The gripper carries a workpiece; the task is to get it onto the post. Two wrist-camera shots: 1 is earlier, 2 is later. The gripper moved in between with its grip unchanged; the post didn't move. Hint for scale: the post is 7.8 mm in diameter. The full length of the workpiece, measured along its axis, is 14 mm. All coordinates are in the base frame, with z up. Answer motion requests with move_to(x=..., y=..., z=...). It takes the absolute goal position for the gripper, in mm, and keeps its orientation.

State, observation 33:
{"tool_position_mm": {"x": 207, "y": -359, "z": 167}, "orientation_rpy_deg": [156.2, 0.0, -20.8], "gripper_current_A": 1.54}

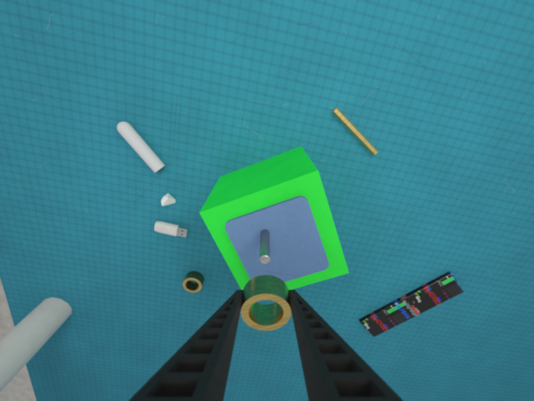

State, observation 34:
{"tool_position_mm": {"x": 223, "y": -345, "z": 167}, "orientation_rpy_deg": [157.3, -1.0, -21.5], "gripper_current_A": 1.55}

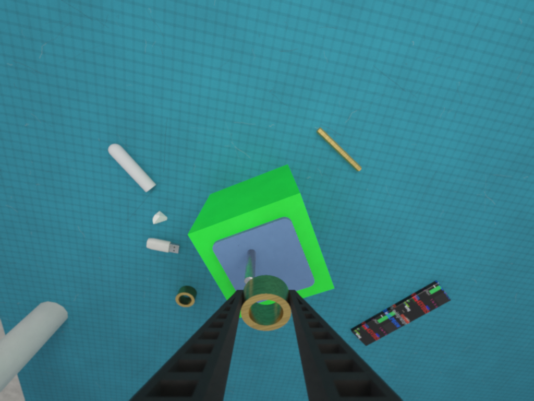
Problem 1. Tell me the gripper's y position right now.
-345
